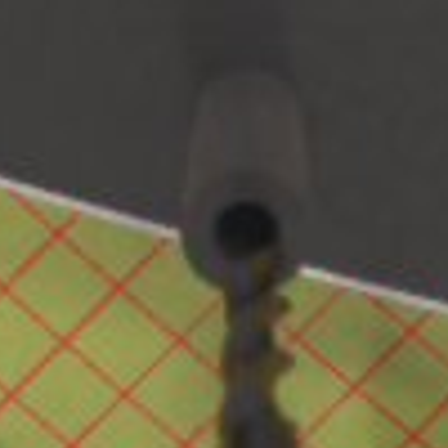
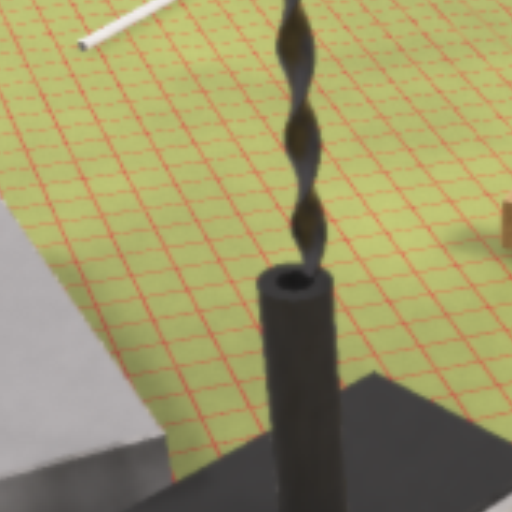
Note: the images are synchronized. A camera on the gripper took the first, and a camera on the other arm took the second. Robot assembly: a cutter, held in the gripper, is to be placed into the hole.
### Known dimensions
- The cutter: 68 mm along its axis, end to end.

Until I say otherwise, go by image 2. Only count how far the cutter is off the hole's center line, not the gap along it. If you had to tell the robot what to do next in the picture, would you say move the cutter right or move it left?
I'd say move it left.
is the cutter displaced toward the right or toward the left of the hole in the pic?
toward the right
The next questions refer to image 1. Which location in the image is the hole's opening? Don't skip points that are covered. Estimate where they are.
(246, 233)
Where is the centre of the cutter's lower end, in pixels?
(258, 268)
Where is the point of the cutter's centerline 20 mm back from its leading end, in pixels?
(258, 353)
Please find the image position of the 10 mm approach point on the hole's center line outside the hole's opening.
(245, 270)
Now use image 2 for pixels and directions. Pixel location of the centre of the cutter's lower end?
(311, 267)
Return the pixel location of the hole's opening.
(294, 280)
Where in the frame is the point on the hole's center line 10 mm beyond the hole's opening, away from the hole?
(289, 212)
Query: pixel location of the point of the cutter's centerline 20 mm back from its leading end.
(301, 125)
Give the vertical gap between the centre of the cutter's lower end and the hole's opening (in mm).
2
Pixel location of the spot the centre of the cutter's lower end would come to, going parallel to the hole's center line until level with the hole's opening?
(312, 281)
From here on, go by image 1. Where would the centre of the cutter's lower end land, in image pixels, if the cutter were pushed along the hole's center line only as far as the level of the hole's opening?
(258, 260)
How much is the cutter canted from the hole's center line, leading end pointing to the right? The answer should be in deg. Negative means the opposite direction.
0
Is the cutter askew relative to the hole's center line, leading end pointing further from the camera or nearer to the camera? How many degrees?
0 degrees
